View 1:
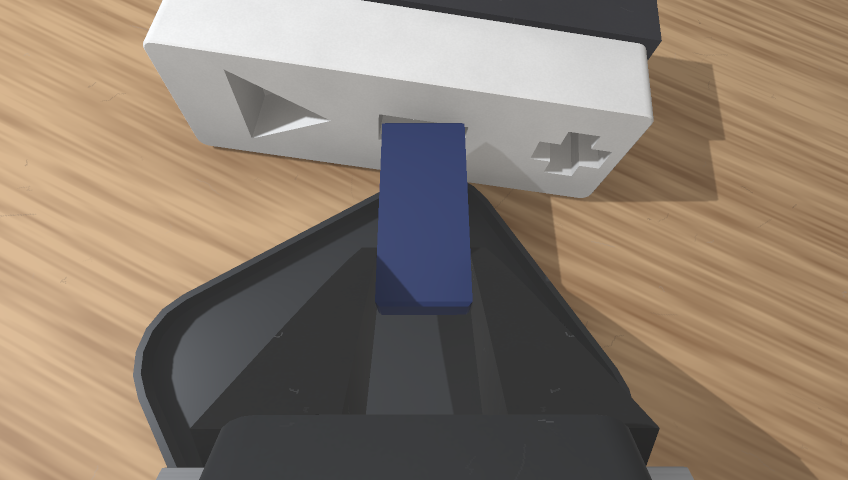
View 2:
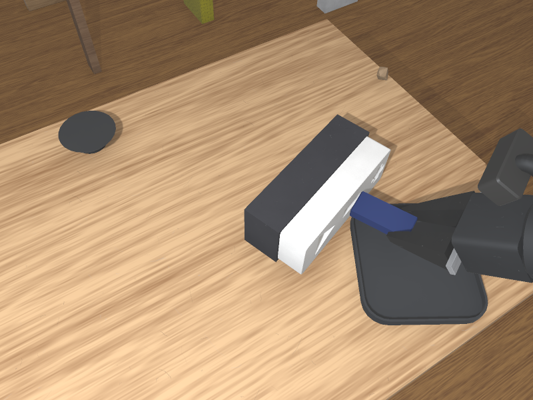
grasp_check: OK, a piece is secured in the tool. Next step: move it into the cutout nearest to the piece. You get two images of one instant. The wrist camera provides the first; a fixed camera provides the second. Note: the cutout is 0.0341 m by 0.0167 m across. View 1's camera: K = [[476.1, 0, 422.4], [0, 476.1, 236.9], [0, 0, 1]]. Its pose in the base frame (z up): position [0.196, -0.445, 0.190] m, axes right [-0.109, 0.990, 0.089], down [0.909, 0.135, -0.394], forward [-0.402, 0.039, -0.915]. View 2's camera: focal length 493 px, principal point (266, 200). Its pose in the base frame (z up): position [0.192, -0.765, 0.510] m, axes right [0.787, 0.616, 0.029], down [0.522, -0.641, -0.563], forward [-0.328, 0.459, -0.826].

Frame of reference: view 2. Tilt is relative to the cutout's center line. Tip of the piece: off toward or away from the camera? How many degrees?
Toward, 3.1°
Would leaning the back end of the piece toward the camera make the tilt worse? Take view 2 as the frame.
No
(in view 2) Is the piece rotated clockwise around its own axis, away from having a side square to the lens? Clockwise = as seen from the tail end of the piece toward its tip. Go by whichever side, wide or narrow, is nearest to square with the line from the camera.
yes
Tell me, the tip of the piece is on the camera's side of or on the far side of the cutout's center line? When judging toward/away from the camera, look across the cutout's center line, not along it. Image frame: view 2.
camera's side
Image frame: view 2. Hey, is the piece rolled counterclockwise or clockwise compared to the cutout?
counterclockwise
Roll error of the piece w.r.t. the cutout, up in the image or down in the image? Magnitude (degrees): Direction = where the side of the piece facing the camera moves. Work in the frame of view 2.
down, 5.1°
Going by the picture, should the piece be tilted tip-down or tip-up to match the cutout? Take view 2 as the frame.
tip-up
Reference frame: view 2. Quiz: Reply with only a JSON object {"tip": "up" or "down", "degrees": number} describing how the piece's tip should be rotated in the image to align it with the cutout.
{"tip": "up", "degrees": 5.5}
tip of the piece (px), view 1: (423, 131)
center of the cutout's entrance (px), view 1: (421, 133)
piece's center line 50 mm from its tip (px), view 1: (423, 254)
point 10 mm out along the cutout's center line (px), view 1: (419, 155)
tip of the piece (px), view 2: (355, 203)
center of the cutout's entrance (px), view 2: (351, 204)
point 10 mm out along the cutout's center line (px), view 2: (359, 209)
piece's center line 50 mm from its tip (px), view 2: (395, 222)
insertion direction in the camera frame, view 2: [-0.79, -0.52, 0.33]
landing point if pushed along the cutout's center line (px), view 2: (352, 201)
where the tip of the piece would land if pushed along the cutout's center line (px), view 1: (424, 123)
